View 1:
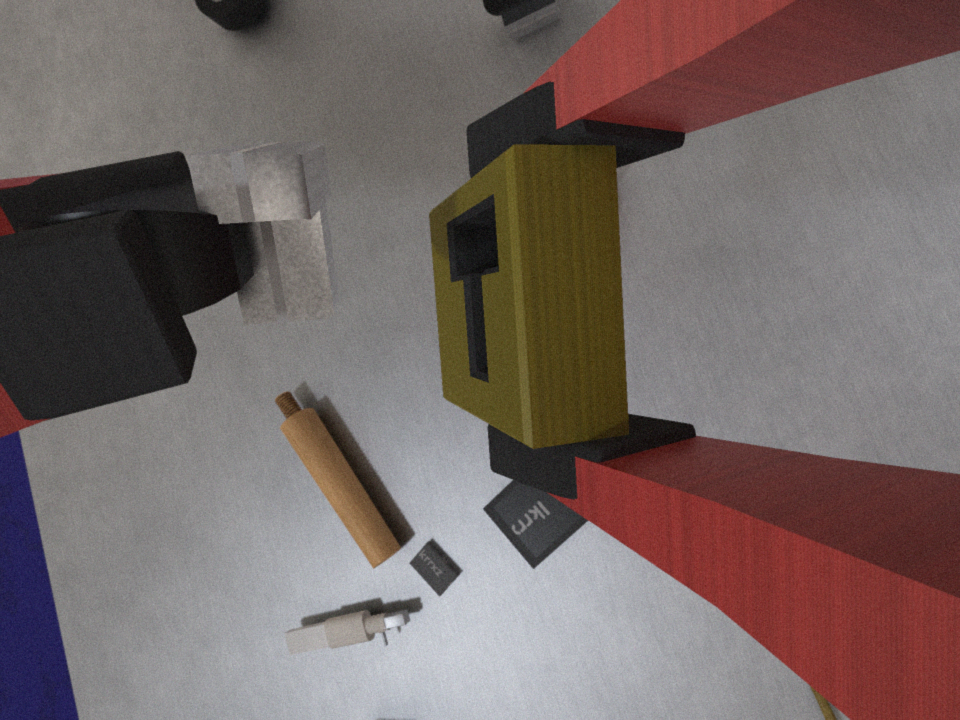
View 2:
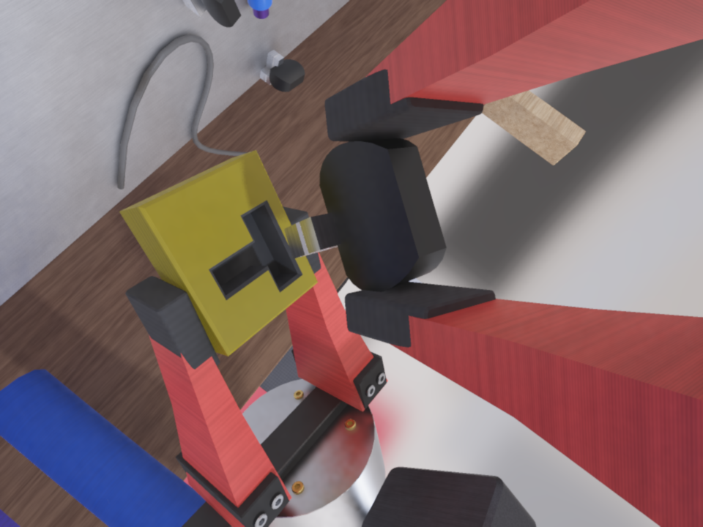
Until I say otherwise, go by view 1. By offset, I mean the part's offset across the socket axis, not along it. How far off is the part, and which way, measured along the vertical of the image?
11.4 mm toward the top

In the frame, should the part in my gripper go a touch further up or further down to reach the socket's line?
down

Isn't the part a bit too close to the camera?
No

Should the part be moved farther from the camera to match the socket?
No

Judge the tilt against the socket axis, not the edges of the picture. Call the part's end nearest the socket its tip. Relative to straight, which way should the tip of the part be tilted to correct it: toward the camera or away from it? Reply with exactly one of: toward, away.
away

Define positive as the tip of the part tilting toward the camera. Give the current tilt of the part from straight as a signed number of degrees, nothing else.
11
